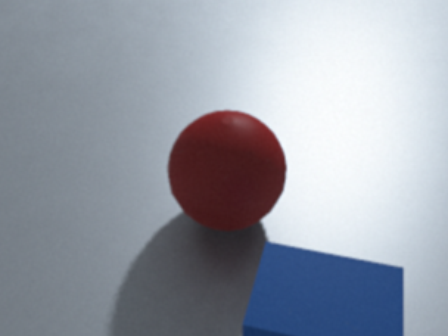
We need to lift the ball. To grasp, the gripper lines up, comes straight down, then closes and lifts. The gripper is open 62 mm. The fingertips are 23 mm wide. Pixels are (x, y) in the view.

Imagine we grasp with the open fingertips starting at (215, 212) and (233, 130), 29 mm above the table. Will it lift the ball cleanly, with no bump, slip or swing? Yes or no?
Yes
